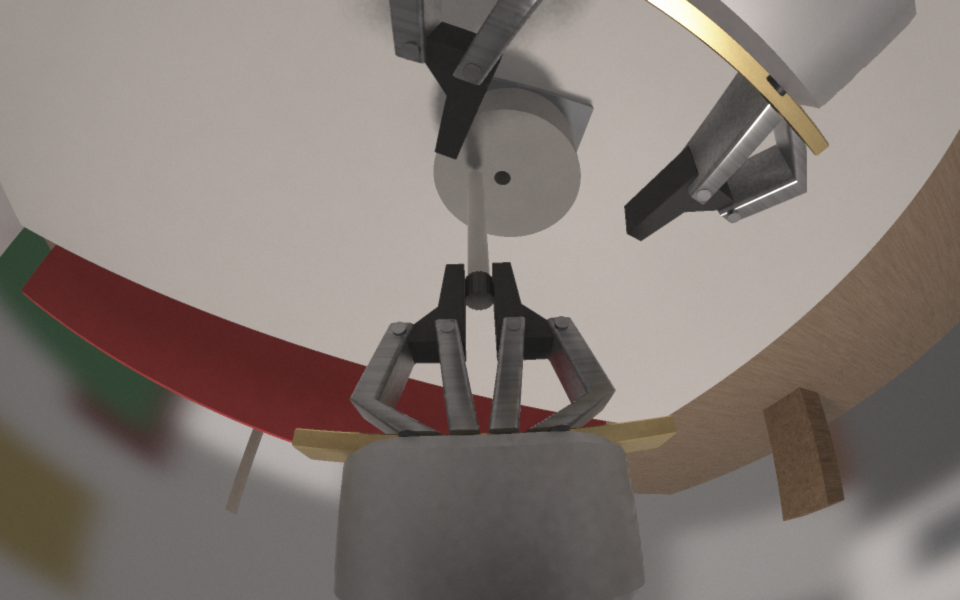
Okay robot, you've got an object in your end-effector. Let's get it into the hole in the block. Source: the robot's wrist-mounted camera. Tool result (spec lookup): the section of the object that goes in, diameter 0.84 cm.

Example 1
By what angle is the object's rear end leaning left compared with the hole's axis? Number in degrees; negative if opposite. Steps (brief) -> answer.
Tip at [475, 170]
50 mm back along its center line: [476, 226]
If it were straight, that would be at [460, 224]
The difference has a component of 16.5 px right
At about 2.28 px/mm, that's 16.5 / 2.28 = 7.2 mm
Its rear end leans asin(7.2 / 50) = 8° that way, so its tip points left
Final answer: -8

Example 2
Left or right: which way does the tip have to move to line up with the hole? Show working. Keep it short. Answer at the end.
Tip at [475, 170], hole at [502, 178]
Gap along the axis ≈ 2.0 mm
Pushed straight in, it lands at [475, 169]
Its miss has a component of 28.2 px left
Scale that way ≈ 1.81 px/mm
Offset = 28.2 / 1.81 = 15.6 mm
Final answer: Right

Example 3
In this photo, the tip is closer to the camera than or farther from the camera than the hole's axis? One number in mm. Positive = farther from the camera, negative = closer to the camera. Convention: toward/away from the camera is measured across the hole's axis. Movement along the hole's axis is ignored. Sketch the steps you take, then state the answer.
Tip at [475, 170], hole at [502, 178]
Gap along the axis ≈ 2.0 mm
Pushed straight in, it lands at [475, 169]
Its miss has a component of 3.5 px closer to the camera
Scale that way ≈ 1.55 px/mm
Offset = 3.5 / 1.55 = 2.3 mm
Final answer: -2.3
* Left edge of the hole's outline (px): [494, 176]
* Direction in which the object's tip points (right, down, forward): [-0.03, -0.76, 0.65]
